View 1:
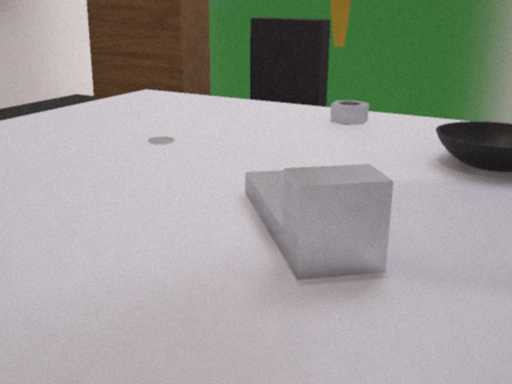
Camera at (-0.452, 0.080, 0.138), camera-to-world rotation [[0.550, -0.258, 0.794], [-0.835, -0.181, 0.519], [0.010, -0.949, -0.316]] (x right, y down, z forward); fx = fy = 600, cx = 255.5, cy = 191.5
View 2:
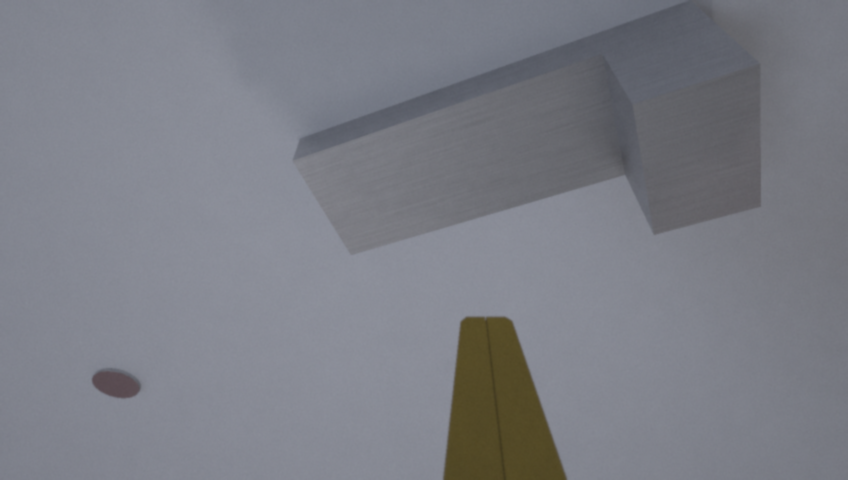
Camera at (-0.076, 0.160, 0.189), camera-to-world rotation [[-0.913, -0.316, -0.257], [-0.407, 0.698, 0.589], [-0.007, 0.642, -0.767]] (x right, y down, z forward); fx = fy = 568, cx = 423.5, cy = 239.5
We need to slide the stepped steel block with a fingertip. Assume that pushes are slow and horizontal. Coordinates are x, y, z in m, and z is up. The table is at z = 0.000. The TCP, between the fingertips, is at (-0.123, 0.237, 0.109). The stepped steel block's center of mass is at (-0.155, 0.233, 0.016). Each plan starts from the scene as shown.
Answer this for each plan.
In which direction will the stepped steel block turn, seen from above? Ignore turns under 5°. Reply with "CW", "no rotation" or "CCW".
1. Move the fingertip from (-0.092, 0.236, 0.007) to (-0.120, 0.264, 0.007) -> CCW
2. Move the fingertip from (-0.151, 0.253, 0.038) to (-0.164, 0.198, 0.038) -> no rotation
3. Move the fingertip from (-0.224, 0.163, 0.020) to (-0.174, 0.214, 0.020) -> no rotation
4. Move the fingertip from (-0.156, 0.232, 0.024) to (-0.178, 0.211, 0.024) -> no rotation
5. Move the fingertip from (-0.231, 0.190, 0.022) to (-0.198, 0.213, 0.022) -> no rotation
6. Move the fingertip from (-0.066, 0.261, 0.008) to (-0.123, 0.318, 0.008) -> CCW
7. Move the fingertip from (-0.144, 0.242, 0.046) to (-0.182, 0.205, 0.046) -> no rotation
